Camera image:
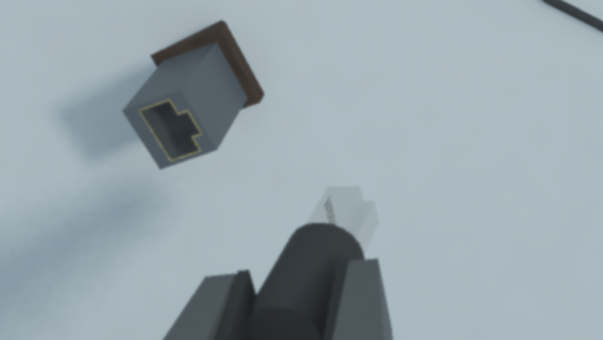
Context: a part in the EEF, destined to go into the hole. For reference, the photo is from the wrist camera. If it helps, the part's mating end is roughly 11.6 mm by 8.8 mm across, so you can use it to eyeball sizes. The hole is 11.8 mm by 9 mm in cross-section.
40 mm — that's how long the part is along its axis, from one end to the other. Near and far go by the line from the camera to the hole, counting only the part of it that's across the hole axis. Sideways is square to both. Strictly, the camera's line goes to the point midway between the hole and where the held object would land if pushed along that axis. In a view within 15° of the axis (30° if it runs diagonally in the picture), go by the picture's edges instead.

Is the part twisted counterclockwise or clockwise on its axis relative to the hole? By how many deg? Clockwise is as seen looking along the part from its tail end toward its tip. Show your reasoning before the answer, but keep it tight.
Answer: Across its tip, its midline runs from (329, 210) to (371, 210)
Matched to the hole, that would run from (330, 215) to (370, 206)
So it's rolled about 15° clockwise
Answer: clockwise, 15°
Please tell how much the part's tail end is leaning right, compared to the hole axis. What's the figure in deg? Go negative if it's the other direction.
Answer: -5
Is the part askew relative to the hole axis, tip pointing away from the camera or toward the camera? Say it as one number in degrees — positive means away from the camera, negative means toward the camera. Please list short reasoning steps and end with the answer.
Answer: If it were straight, the part would be seen about 30° from end-on
It's seen about 37° from end-on
Its tail end leans 37 - 30 = 7° away from the camera, so its tip points toward the camera
Answer: -7
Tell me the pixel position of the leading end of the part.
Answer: (350, 210)
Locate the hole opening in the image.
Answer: (170, 130)
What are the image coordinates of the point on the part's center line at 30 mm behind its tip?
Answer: (303, 301)
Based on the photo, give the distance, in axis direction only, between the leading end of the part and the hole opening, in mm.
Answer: 20.6 mm
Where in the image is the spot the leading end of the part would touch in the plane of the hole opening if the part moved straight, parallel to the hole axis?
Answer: (364, 164)
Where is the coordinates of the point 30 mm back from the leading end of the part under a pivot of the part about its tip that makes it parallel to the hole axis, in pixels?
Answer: (325, 294)
